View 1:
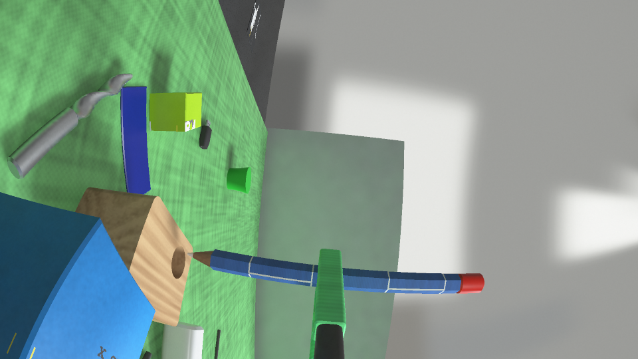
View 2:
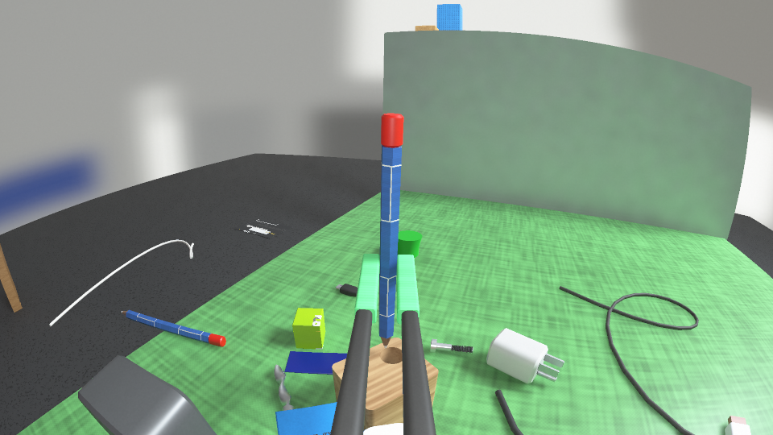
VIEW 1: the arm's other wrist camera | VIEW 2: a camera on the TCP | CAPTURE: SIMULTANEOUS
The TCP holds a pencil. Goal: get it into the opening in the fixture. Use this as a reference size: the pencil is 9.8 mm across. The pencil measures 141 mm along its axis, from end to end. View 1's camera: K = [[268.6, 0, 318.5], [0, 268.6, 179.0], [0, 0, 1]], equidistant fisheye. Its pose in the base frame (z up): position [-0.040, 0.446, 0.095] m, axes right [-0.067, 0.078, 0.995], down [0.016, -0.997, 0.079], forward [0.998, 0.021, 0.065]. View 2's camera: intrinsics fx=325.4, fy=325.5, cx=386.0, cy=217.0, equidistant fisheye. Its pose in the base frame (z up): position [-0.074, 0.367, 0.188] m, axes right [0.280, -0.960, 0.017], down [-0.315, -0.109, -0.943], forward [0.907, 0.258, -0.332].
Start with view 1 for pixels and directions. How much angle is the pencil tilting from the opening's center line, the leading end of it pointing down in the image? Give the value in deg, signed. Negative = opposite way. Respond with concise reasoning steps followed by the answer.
Leading end at x=187, y=253
50 mm back along its center line: x=291, y=272
If it were straight, that would be at x=292, y=266
The difference has a component of 7.0 px down in the image
At about 2.23 px/mm, that's 7.0 / 2.23 = 3.1 mm
Its back end leans asin(3.1 / 50) = 4° that way, so its leading end points up in the image
So: -4
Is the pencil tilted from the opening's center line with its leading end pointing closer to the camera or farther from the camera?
Farther
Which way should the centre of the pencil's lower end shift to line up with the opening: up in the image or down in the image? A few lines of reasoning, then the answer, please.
Leading end at x=187, y=253, opening at x=178, y=262
Gap along the axis ≈ 4.7 mm
Pushed straight in, it lands at x=179, y=252
Its miss has a component of 10.0 px up in the image
Scale that way ≈ 2.06 px/mm
Offset = 10.0 / 2.06 = 4.9 mm
So: Down
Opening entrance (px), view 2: x=392, y=355
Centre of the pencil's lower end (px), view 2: x=385, y=347
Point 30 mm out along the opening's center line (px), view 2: x=393, y=319
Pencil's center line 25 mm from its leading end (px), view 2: x=386, y=320
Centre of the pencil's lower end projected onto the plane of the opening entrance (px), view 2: x=385, y=353
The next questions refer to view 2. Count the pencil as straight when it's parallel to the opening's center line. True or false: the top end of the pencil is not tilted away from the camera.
True
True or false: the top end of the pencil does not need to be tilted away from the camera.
False
